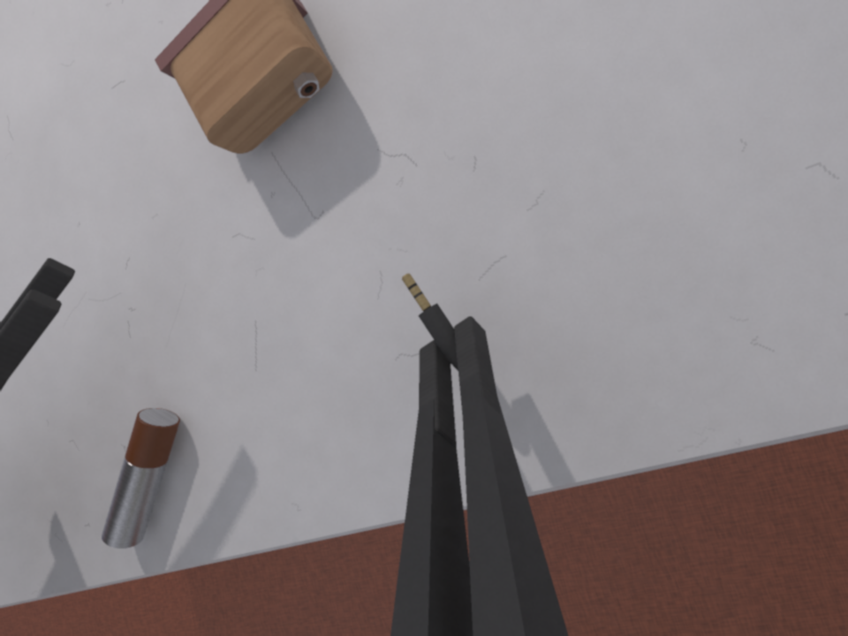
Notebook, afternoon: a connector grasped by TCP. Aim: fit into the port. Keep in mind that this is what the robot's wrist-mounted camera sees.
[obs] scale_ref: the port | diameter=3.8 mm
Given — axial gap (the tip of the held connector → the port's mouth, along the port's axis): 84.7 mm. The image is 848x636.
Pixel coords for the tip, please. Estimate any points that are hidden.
[405, 275]
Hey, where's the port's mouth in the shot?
[308, 89]
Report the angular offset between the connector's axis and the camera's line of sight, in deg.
81°
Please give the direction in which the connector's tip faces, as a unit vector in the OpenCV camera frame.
[-0.55, -0.83, 0.07]
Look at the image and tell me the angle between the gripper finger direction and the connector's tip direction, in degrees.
59°
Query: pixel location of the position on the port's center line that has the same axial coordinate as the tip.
[417, 274]
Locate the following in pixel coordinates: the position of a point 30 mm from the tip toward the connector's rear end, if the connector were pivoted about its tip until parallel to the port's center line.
[449, 351]
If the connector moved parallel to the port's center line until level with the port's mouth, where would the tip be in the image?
[292, 80]
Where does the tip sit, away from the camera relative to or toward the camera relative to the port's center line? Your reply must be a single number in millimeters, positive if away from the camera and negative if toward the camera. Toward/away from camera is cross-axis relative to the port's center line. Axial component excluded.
-9
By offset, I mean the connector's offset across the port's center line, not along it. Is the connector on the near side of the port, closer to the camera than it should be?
Yes
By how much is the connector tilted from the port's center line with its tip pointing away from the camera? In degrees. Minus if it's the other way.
-5
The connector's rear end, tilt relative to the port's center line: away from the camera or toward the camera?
Away
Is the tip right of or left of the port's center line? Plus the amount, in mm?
Left, 4 mm
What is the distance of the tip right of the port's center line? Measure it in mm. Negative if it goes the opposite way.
-4
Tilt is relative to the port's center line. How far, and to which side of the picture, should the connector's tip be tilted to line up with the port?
3° to the right
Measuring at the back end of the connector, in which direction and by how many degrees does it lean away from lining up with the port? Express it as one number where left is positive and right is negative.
-3°
